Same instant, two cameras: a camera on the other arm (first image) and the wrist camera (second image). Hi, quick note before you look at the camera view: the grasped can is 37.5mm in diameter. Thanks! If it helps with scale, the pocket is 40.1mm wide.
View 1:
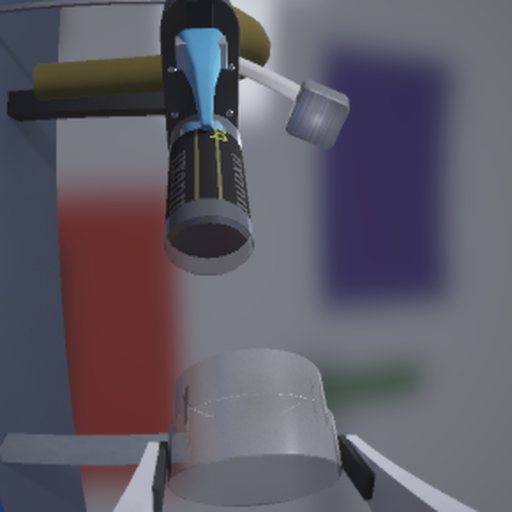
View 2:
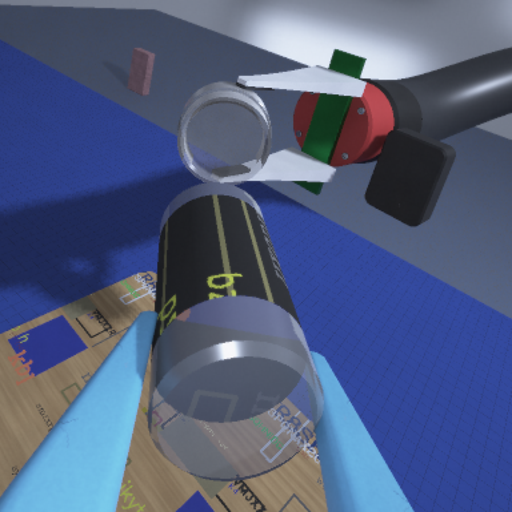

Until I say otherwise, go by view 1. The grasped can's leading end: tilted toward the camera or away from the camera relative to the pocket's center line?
Away
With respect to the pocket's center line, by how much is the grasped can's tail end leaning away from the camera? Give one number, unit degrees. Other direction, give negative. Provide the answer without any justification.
-6
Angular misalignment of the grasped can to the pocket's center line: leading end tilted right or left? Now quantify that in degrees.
0 degrees
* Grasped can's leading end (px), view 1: (209, 251)
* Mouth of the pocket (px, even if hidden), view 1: (248, 389)
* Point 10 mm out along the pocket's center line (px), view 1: (246, 363)
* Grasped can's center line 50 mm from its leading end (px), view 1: (206, 173)
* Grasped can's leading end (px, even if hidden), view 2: (212, 226)
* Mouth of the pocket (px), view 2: (224, 142)
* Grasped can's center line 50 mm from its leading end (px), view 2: (225, 325)
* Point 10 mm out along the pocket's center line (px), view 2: (224, 149)
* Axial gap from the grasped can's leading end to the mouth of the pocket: 65.2 mm
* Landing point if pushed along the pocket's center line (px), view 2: (216, 162)
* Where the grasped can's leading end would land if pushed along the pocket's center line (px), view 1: (213, 391)
